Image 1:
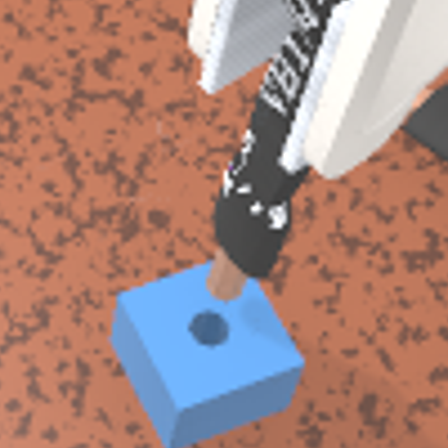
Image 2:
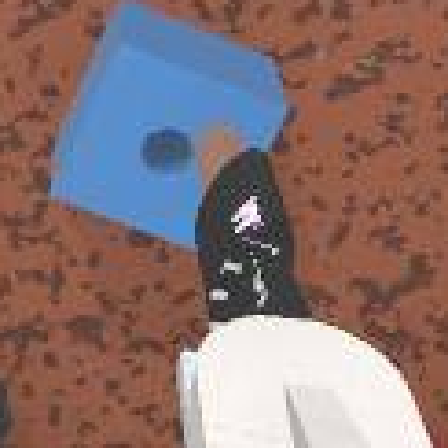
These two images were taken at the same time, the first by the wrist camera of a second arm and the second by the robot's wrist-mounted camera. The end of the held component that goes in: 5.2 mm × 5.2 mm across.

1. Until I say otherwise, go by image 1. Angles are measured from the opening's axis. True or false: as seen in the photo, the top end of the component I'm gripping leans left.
False
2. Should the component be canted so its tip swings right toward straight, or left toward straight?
Right
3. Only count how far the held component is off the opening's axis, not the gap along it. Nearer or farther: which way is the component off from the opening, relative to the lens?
Farther
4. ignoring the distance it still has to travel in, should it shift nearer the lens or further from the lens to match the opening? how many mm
nearer the lens, 5.7 mm
